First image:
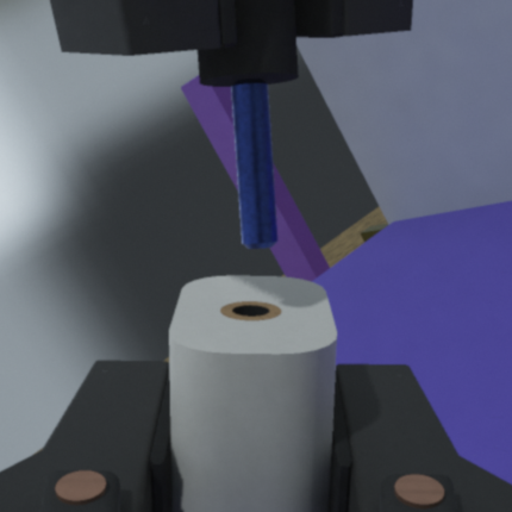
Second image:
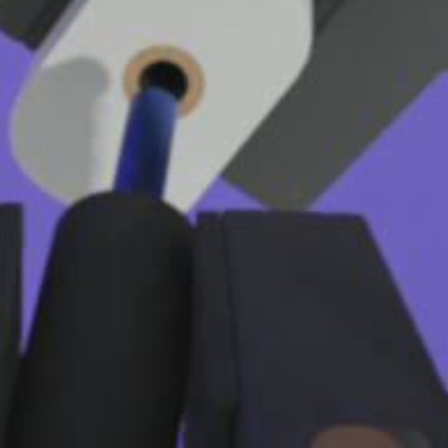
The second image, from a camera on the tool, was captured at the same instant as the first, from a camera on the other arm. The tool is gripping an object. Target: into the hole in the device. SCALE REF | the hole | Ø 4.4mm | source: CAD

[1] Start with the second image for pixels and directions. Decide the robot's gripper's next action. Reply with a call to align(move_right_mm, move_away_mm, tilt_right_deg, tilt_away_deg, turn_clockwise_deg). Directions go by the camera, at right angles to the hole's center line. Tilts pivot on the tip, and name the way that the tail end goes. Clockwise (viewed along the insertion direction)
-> align(0.4, 1.4, -1, -11, 0)
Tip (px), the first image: [260, 247]
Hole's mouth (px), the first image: [250, 310]
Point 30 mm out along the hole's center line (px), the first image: [255, 35]
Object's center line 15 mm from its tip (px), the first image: [251, 108]
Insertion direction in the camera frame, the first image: [-0.02, 0.95, 0.30]
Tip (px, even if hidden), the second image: [154, 104]
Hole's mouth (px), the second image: [163, 83]
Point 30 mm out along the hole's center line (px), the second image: [128, 258]
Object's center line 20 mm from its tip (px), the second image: [123, 267]
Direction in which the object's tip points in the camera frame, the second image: [0.14, -0.56, 0.82]
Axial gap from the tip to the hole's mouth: 7.8 mm
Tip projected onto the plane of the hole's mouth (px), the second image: [161, 67]
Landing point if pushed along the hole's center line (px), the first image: [259, 314]
